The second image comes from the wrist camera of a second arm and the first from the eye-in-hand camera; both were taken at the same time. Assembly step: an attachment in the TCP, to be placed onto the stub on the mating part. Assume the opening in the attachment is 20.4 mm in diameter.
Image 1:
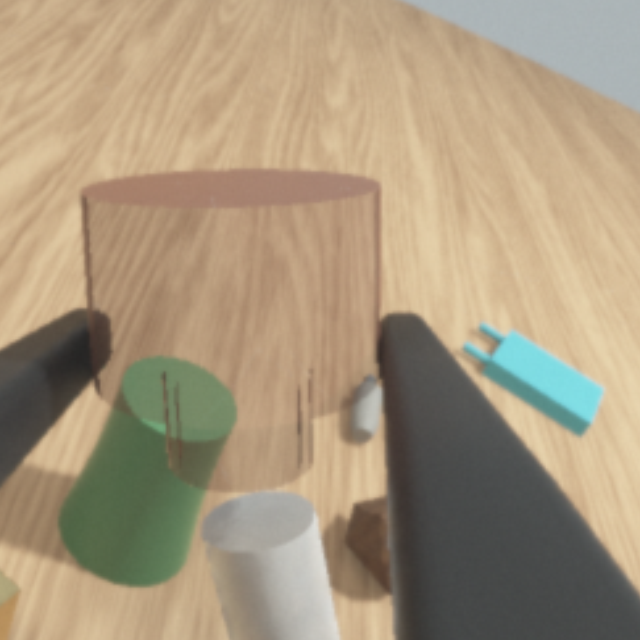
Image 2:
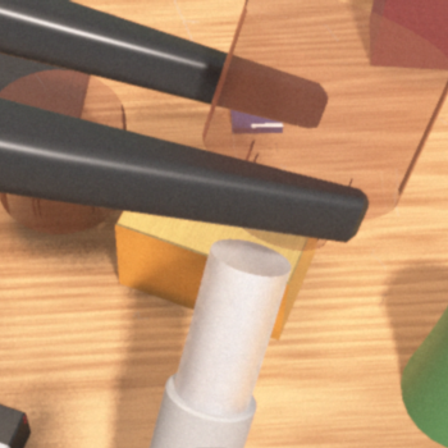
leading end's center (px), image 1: [241, 460]
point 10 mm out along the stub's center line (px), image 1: [246, 468]
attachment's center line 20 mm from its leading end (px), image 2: [307, 145]
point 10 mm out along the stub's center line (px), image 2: [262, 218]
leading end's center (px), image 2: [278, 221]
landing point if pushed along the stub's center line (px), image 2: [267, 257]
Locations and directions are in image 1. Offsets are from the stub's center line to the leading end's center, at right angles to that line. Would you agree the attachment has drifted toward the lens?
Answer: No
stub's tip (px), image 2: [251, 257]
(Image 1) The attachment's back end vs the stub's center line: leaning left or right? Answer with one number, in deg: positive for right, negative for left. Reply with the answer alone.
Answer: 8
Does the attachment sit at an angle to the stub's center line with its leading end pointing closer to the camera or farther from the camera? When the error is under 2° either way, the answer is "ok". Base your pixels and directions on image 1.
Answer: ok
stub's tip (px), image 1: [257, 519]
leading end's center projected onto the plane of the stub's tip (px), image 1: [251, 507]
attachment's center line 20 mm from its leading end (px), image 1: [235, 347]
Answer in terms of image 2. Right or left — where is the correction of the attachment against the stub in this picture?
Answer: Left
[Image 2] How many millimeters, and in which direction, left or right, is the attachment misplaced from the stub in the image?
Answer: 3.8 mm, right
